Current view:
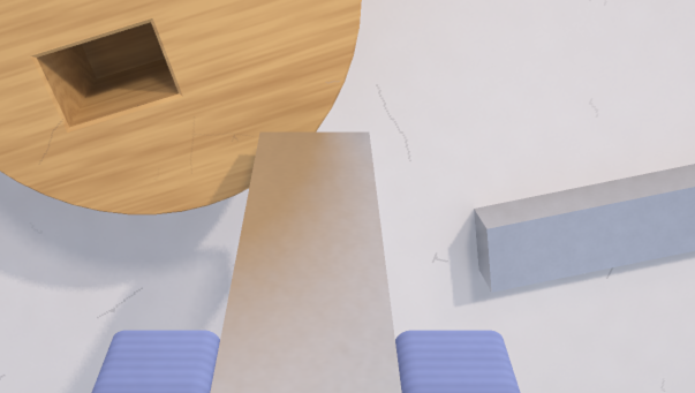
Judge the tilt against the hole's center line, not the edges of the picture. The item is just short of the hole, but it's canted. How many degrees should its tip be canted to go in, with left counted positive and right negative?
+6°

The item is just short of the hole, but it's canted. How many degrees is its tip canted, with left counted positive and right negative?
-6°

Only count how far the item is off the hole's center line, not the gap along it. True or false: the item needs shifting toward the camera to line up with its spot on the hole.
True

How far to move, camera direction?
8.3 mm toward the camera.

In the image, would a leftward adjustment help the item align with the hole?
Yes

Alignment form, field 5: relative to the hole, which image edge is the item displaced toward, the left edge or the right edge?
Right edge

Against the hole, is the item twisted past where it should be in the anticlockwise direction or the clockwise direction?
clockwise

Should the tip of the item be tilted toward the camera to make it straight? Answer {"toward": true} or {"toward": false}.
{"toward": false}

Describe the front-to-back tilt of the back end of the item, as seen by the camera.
Leaning away from the camera
